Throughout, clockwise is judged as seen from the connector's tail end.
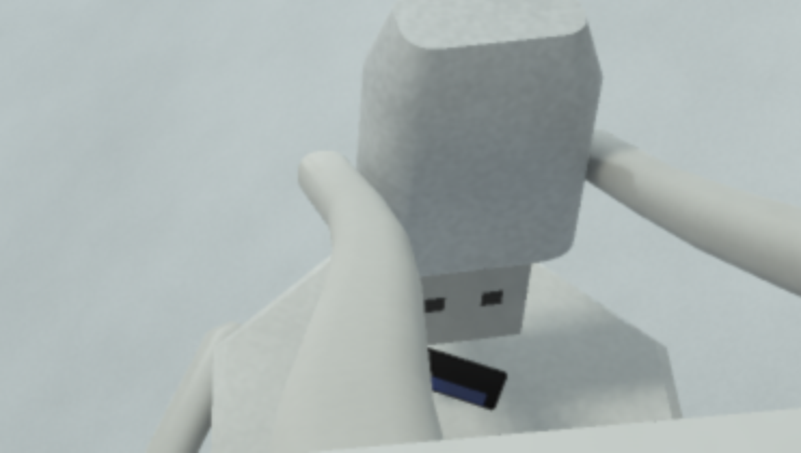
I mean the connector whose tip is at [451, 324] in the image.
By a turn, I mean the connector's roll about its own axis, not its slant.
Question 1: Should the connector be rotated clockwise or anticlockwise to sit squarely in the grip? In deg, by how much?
clockwise, 2°
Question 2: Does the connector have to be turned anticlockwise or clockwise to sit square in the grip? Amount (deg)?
clockwise, 2°
